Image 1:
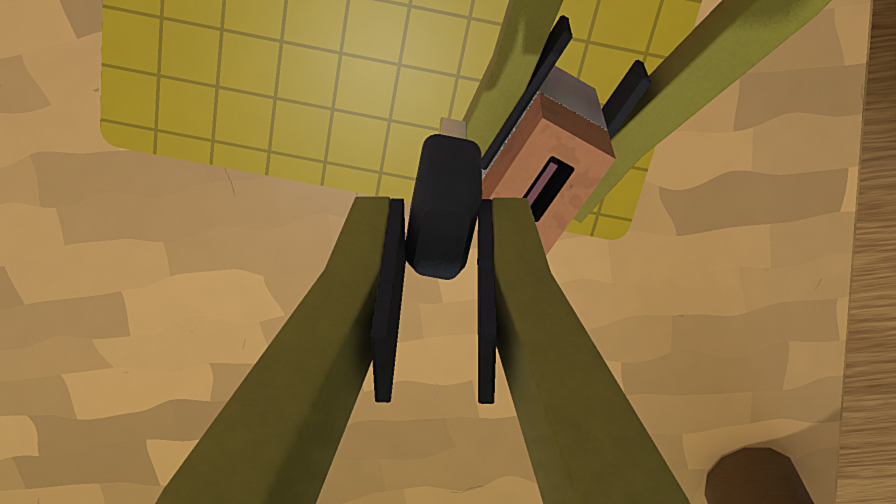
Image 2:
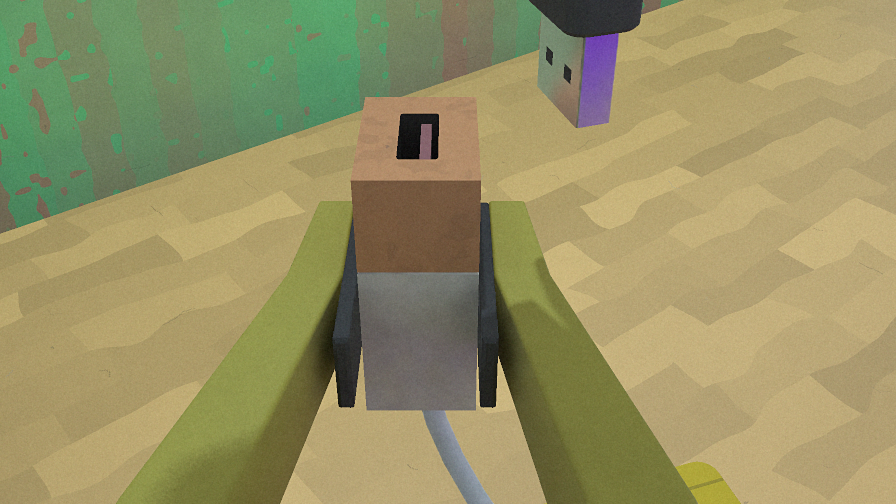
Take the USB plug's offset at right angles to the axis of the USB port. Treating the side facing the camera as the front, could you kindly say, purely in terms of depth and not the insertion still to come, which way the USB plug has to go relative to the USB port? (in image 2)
Toward the front
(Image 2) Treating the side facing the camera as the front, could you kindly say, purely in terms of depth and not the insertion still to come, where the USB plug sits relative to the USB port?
Behind it
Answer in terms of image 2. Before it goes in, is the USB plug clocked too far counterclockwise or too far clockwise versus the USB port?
counterclockwise
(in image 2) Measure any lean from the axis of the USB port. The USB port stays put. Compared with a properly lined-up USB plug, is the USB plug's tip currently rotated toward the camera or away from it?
The tip is rotated 2.0° away from the camera.
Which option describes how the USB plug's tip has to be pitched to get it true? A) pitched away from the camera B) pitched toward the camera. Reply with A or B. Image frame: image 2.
B
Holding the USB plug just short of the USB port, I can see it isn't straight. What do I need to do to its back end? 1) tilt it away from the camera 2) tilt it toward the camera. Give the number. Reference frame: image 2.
1
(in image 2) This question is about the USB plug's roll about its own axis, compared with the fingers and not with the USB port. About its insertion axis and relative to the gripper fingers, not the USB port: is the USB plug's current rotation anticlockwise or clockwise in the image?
clockwise
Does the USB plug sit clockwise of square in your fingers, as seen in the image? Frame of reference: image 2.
Yes
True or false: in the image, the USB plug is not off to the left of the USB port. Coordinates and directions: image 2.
True
